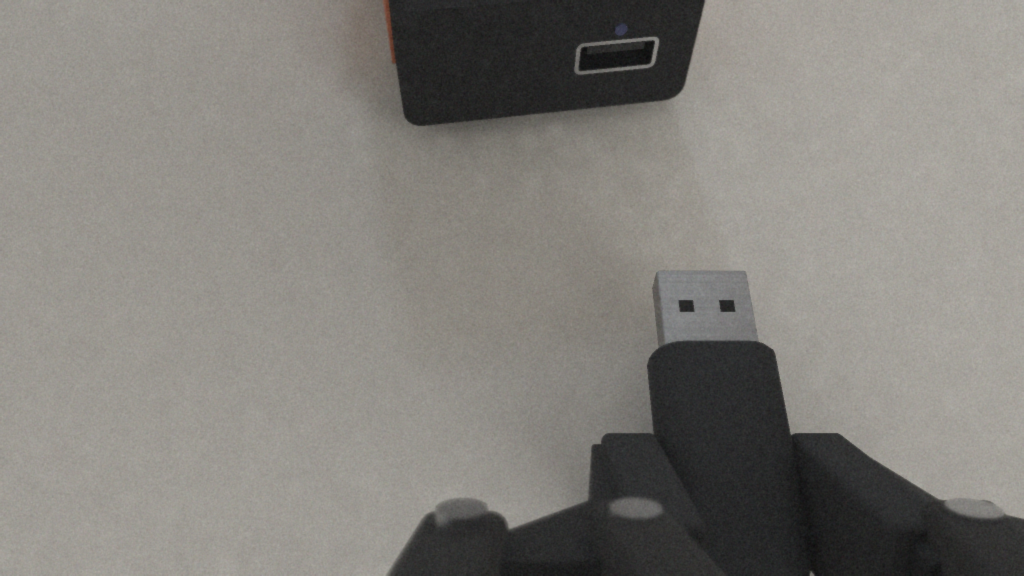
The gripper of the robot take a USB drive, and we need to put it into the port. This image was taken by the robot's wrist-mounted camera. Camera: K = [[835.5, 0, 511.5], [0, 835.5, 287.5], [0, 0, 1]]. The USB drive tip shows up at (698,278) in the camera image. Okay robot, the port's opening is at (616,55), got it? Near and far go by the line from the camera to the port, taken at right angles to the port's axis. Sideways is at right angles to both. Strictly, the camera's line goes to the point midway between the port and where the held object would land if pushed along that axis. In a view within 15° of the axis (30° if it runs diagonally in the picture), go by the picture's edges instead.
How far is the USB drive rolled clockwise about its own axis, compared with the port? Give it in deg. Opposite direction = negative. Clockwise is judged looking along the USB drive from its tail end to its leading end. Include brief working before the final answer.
Across its leading end, its midline runs from (653,278) to (742,278)
Matched to the port, that would run from (654,278) to (742,279)
So it's rolled about 2° anticlockwise
So: -2
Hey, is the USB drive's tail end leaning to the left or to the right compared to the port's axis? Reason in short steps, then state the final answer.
Leading end at (698,278)
30 mm back along its center line: (729,495)
If it were straight, that would be at (778,485)
The difference has a component of 49.9 px to the left
At about 8.83 px/mm, that's 49.9 / 8.83 = 5.7 mm
Its tail end leans asin(5.7 / 30) = 11° that way, so its leading end points to the right
So: Left
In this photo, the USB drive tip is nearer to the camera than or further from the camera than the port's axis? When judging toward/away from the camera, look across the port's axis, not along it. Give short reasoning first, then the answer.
Leading end at (698,278), port at (616,55)
Gap along the axis ≈ 43.5 mm
Pushed straight in, it lands at (617,71)
Its miss has a component of 14.9 px further from the camera
Scale that way ≈ 4.59 px/mm
Offset = 14.9 / 4.59 = 3.2 mm
So: Further
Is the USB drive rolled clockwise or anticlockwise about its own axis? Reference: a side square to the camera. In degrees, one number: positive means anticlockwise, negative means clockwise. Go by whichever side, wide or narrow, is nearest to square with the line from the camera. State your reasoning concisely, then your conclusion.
Across its leading end, its midline runs from (653,278) to (742,278)
Square to the camera, that would run from (653,285) to (743,272)
So it's rolled about 15° clockwise
So: -15
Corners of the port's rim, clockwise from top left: (580,46), (655,39), (650,64), (577,71)
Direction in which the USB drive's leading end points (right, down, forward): [0.00, -0.84, 0.54]
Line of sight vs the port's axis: 42°
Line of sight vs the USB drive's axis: 58°
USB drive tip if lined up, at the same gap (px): (699,264)
